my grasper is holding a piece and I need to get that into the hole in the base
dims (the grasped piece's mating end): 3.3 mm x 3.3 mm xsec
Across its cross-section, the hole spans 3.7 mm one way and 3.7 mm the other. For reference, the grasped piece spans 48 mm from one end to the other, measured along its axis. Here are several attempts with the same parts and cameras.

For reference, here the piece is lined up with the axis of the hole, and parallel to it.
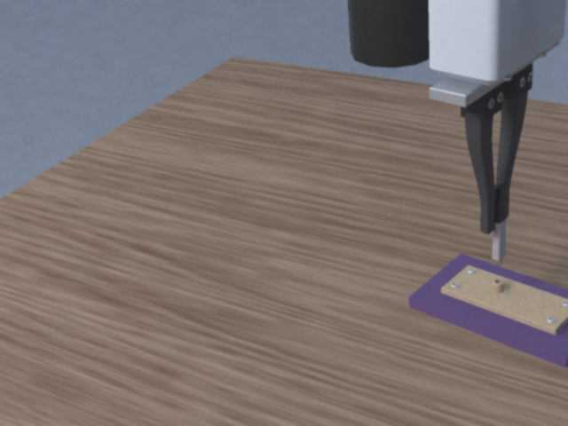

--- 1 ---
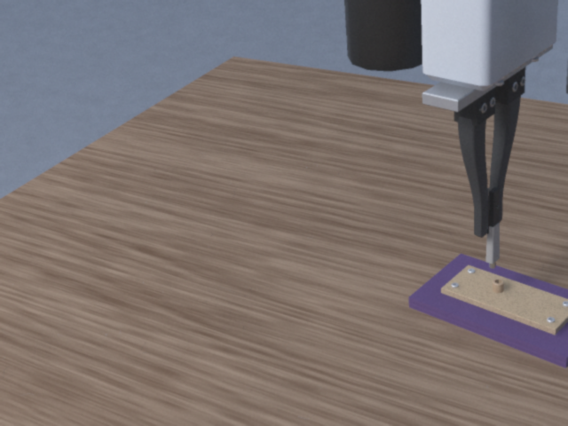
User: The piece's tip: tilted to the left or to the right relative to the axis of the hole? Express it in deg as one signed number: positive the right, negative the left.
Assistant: 0

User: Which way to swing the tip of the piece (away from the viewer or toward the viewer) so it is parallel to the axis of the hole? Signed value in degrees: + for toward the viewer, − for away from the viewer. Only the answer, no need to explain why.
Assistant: 0

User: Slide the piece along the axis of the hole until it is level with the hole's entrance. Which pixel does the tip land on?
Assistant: (492, 279)

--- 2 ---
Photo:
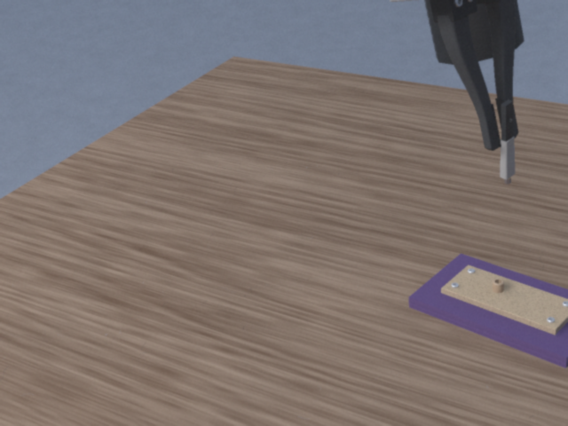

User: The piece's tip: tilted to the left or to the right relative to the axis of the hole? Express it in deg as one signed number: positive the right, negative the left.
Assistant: 2

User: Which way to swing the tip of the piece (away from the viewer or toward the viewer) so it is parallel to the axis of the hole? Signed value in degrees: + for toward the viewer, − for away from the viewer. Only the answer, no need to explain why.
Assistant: 7

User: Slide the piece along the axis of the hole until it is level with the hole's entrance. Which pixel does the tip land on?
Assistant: (505, 275)

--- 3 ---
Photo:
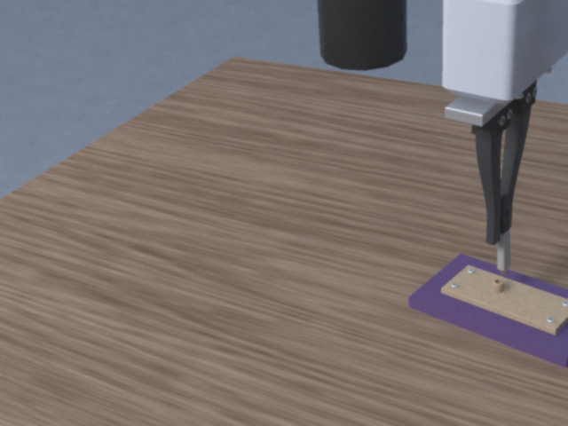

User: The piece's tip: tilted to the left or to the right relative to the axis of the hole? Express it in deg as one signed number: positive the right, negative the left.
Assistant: 2

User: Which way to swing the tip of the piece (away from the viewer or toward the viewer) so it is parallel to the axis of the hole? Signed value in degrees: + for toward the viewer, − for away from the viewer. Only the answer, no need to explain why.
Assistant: -2

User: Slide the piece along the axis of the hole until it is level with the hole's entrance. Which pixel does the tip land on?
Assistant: (504, 275)

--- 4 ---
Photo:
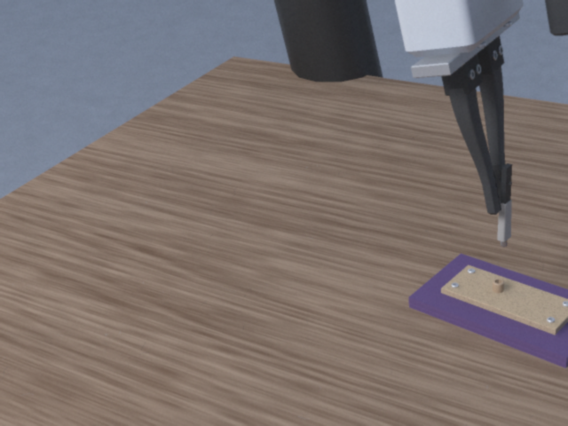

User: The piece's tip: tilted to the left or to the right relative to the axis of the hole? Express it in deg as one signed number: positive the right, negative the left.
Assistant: -1

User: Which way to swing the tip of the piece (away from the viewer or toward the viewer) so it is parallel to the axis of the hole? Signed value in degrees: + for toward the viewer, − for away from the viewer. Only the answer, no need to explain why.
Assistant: -1

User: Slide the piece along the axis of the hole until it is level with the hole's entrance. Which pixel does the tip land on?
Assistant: (502, 277)

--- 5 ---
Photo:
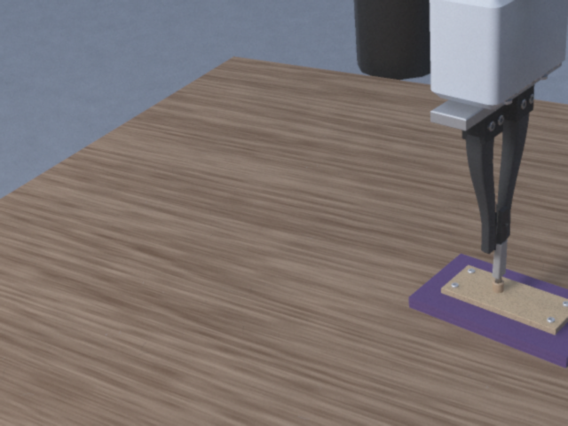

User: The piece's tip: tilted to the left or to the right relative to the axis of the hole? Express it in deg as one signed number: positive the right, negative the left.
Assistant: -2

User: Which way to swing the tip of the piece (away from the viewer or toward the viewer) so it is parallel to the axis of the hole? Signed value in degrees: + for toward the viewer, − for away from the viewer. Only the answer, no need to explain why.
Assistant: 5

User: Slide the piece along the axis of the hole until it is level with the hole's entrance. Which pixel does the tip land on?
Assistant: (498, 281)

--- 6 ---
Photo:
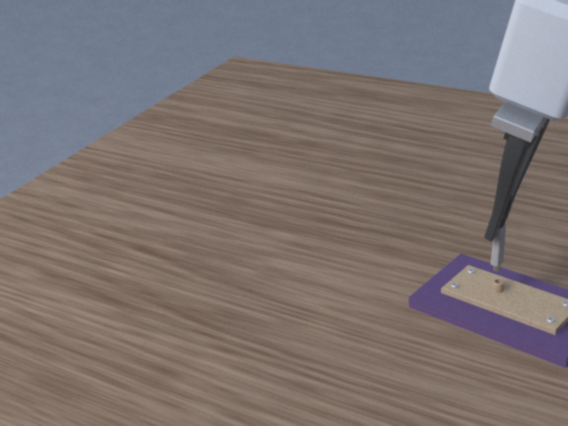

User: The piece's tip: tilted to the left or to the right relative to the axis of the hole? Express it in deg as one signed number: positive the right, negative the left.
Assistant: -3

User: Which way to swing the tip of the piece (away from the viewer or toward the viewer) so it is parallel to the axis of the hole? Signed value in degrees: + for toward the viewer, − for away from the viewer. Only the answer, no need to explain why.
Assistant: -6

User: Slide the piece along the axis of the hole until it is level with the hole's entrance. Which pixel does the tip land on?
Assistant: (496, 280)

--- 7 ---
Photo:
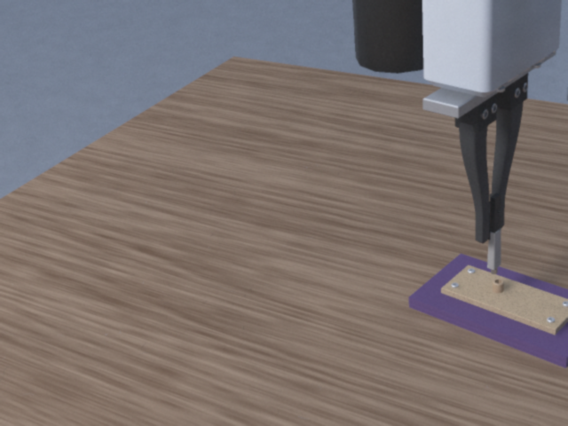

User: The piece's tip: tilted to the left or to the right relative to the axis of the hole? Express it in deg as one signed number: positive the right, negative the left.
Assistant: 0

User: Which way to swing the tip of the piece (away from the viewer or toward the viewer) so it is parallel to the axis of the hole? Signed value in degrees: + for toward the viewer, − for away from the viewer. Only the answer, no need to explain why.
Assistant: 0

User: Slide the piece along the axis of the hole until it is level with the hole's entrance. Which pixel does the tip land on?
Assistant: (493, 282)
